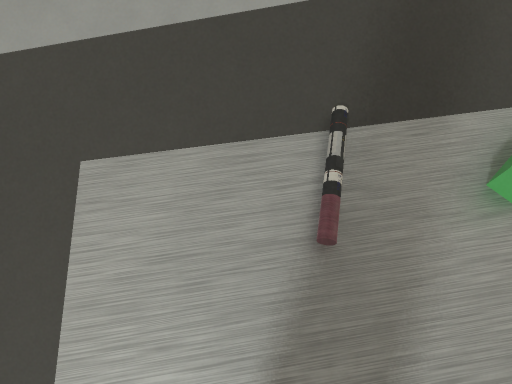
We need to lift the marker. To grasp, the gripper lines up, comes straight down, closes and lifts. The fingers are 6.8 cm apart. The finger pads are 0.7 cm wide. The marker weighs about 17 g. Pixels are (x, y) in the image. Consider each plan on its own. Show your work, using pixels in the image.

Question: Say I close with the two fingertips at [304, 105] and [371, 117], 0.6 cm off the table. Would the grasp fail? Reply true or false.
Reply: Way in: clear.
The fingers overlap it by 1.0 cm from their tips.
Width at the pads: 1.5 cm
Once gripped, the pads press on it head-on.
Weight: about 17 g
Center of mass: [334, 169], 7.0 cm horizontally from the middle of where it's gripped
The pads can hold that.
Answer: false

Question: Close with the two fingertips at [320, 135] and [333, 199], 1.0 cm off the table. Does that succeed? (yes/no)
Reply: Way in: a finger hits the marker at [332, 196].
Answer: no

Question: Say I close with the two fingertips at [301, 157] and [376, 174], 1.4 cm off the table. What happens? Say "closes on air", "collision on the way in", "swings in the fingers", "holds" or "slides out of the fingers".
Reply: Way in: clear.
The fingers overlap it by 0.3 cm from their tips.
They meet a corner or a slope.
That's too steep for friction to hold.
Answer: slides out of the fingers
